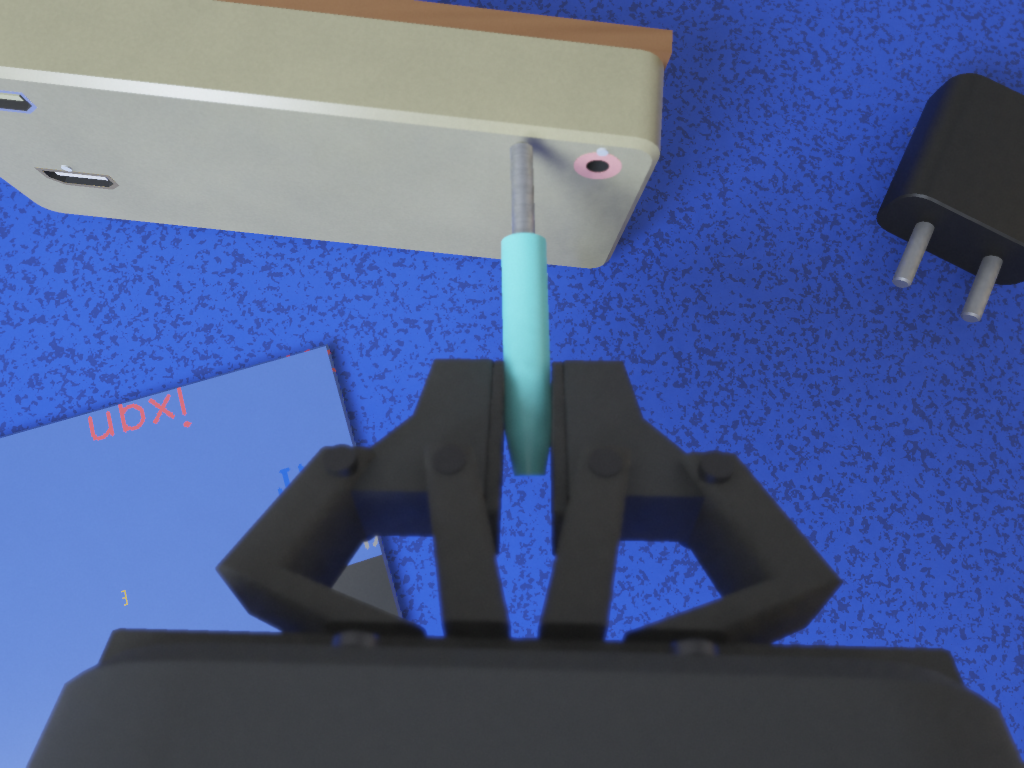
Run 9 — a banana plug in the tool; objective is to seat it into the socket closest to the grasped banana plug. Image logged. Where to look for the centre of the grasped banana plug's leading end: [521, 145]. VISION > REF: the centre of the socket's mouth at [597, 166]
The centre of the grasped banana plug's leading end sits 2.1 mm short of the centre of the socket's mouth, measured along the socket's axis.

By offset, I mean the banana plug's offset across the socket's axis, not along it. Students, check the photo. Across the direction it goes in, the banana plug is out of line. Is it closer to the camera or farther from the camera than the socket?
Closer
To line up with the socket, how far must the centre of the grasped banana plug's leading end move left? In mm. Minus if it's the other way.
-14
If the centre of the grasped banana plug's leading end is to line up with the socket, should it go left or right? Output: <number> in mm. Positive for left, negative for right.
-14
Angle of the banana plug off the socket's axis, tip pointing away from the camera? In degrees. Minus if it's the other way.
-3
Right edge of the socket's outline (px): [609, 166]
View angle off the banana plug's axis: 60 degrees
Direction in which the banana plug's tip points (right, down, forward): [-0.02, -0.98, 0.17]
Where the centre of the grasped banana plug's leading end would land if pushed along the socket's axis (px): [522, 135]
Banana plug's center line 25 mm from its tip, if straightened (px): [508, 278]
